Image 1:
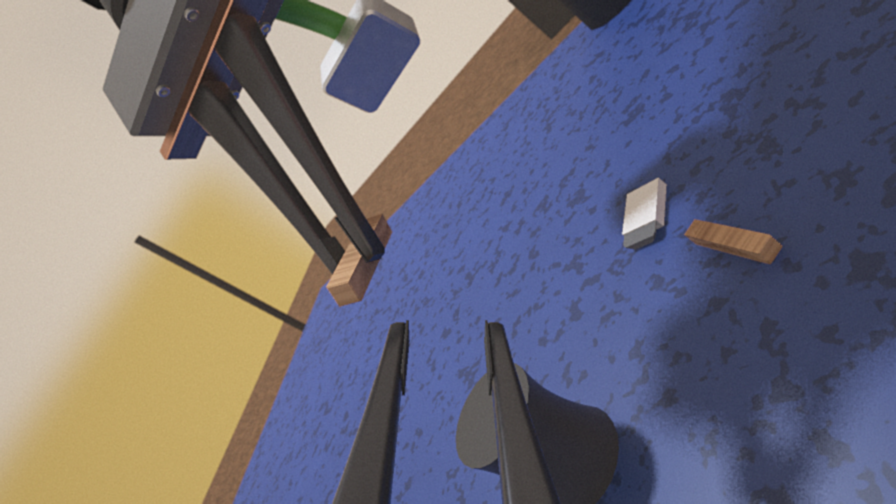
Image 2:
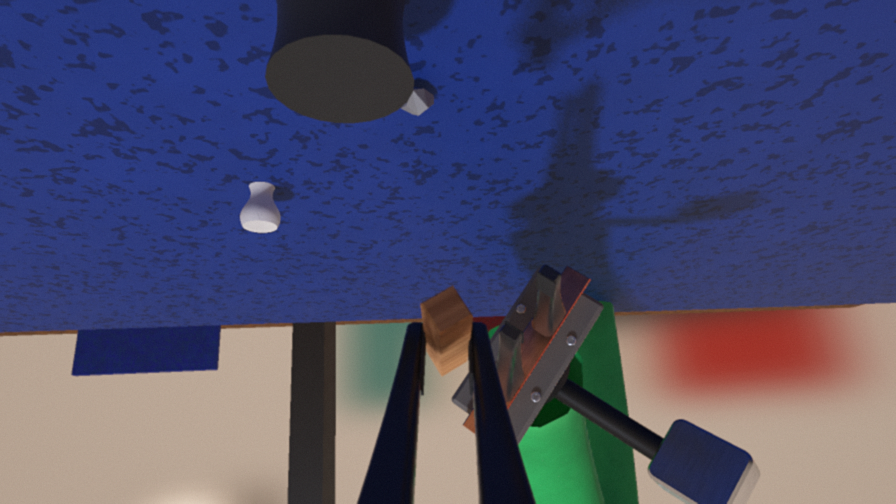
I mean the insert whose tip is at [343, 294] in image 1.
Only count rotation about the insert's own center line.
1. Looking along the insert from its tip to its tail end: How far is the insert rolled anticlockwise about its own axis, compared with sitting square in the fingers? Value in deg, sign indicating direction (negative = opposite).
-31
